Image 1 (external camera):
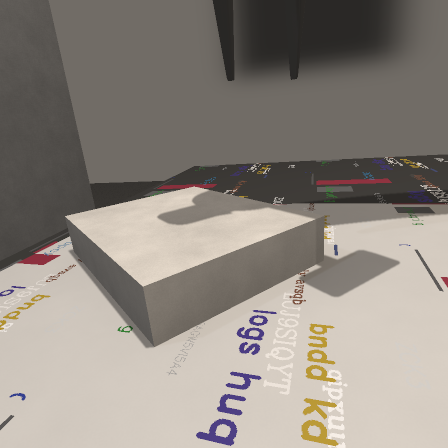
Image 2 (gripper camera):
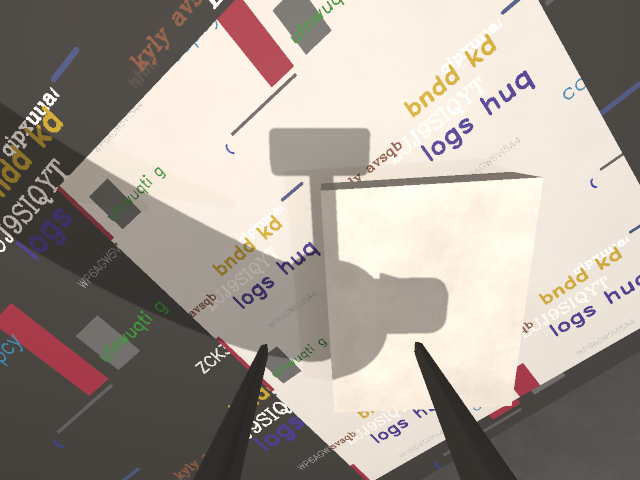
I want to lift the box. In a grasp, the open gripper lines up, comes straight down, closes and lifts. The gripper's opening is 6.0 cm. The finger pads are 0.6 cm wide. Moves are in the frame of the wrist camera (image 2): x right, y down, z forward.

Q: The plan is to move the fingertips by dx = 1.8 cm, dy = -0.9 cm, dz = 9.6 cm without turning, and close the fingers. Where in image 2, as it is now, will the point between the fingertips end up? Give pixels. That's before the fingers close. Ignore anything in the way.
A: [357, 289]

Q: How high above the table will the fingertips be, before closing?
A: 4.0 cm

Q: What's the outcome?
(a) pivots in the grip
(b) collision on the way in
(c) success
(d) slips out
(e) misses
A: e

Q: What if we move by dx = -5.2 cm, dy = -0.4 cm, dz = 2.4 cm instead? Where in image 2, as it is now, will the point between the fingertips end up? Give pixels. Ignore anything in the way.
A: [230, 324]

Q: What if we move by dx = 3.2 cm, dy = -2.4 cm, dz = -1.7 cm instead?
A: [432, 298]

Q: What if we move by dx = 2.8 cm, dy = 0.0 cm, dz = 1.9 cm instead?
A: [397, 334]

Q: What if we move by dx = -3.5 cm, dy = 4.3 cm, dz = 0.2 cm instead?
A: [256, 450]
